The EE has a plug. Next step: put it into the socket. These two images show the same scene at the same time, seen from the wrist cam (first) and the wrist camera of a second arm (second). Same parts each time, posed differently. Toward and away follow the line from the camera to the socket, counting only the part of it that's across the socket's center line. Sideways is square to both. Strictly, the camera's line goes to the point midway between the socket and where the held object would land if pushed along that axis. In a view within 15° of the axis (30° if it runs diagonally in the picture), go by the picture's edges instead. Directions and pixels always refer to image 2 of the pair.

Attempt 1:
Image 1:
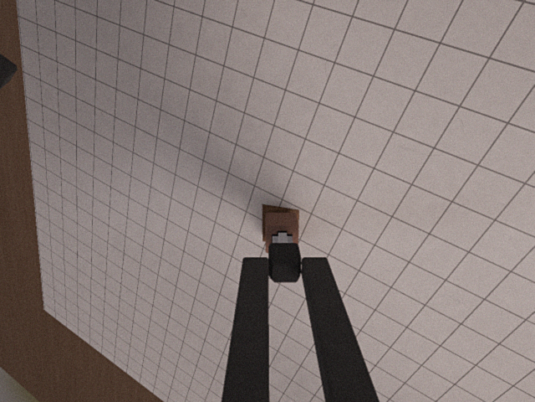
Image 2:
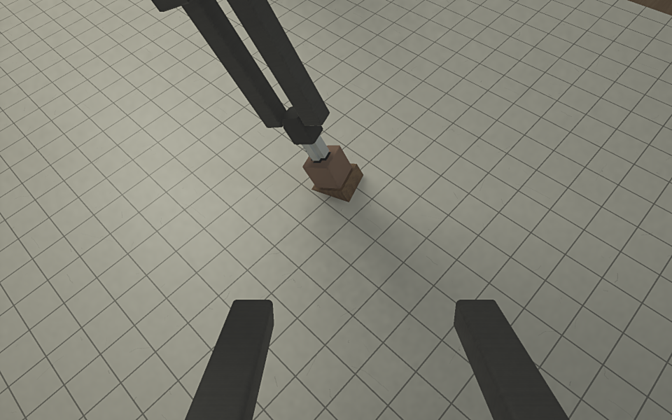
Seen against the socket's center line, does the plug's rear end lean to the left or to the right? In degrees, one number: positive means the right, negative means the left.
0.0
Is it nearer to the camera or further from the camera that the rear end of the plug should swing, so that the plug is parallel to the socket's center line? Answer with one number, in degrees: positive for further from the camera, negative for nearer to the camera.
0.0
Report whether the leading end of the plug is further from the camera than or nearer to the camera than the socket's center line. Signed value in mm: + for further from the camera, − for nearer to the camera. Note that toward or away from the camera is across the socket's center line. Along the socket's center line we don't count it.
0.0

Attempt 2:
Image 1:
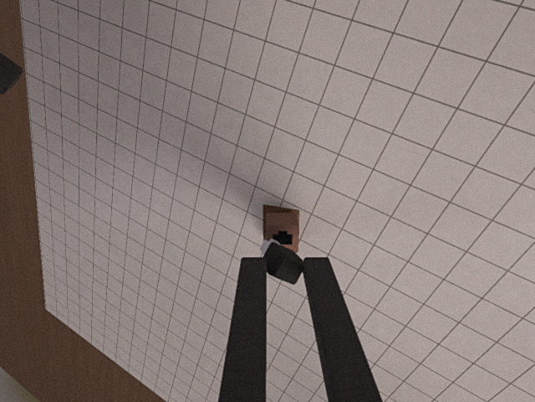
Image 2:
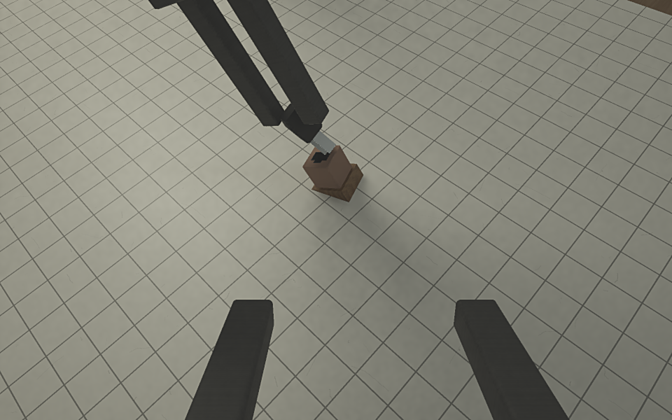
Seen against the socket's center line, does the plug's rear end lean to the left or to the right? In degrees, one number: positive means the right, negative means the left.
-17.2
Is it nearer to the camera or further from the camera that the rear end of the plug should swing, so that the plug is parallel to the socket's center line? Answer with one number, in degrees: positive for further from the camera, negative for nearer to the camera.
-6.9
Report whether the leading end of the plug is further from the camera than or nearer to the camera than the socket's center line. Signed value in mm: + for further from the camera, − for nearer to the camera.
-4.0
